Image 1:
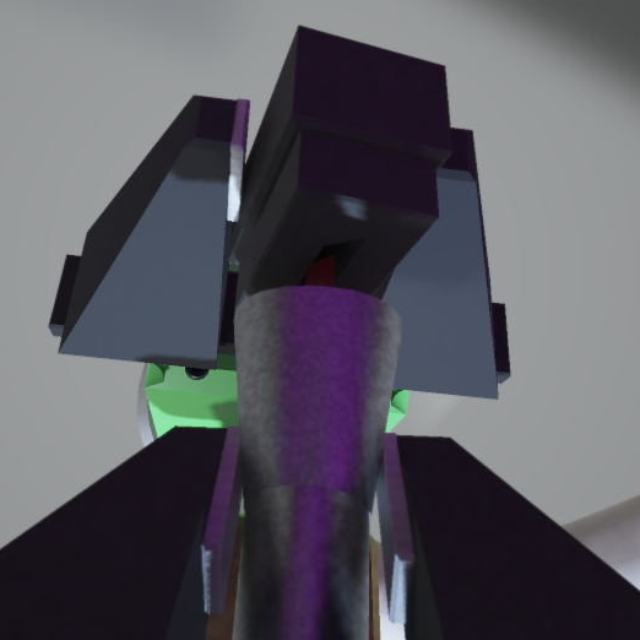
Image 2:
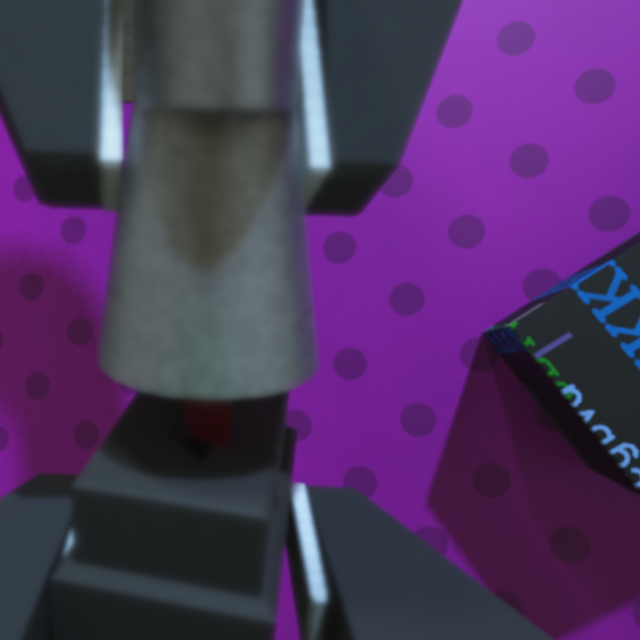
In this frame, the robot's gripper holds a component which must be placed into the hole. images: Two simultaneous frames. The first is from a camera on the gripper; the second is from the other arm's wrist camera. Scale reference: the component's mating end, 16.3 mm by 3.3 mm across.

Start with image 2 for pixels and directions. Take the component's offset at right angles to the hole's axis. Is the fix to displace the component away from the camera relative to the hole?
Yes
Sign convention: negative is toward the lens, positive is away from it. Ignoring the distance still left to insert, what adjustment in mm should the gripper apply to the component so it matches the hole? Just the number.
1.7
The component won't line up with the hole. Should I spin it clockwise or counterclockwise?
Spin it 18° clockwise.
